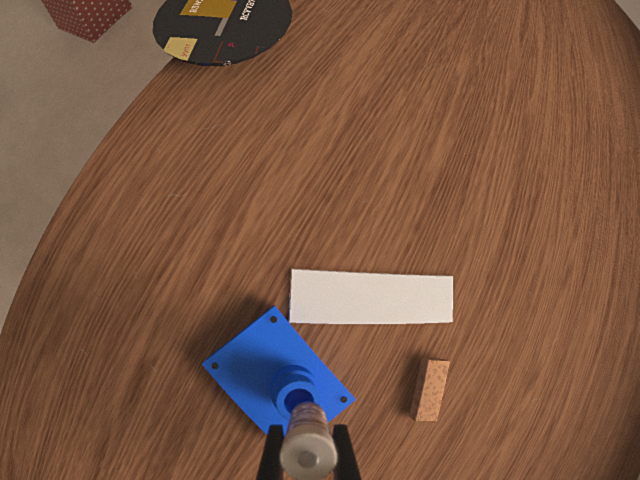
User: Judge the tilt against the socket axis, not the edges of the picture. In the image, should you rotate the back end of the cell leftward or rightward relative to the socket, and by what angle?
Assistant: Rightward, 4.7°
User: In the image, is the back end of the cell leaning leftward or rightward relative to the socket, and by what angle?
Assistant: Leftward, 4.7°
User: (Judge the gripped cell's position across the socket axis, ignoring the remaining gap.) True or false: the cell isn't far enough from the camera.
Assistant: True
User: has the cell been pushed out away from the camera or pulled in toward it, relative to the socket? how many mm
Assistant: pulled in toward the camera, 3 mm
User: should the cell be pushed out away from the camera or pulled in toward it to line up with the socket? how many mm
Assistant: pushed out away from the camera, 3 mm
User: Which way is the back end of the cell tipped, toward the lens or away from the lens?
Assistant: Toward the lens
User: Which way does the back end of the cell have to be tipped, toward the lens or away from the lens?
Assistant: Away from the lens
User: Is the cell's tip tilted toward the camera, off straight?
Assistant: No.
